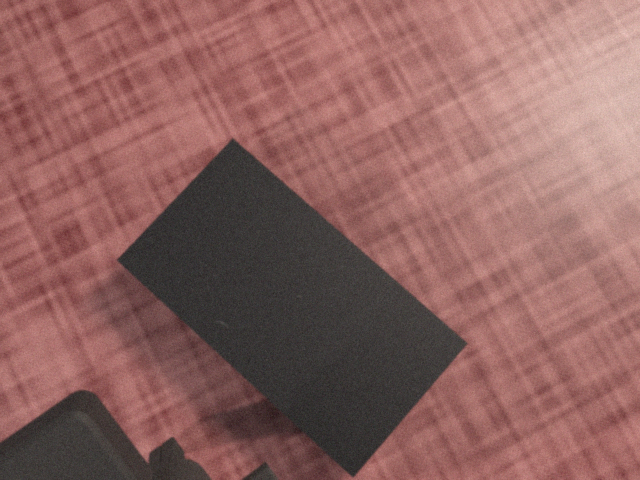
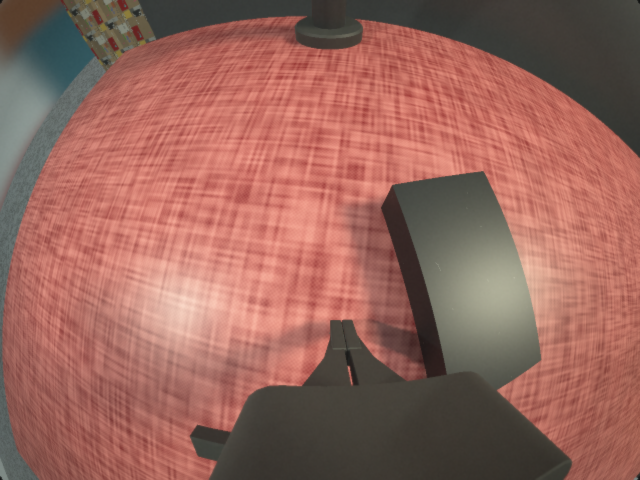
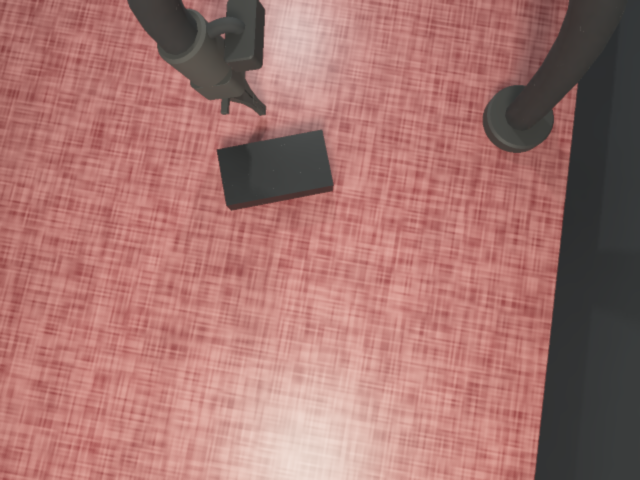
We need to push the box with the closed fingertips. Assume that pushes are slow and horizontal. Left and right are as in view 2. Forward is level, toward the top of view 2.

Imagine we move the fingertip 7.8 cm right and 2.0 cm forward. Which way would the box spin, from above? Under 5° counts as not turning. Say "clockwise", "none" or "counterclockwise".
none

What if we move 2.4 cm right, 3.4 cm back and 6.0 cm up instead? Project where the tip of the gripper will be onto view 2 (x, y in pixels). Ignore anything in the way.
(418, 416)

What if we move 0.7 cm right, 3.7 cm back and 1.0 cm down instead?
(351, 383)
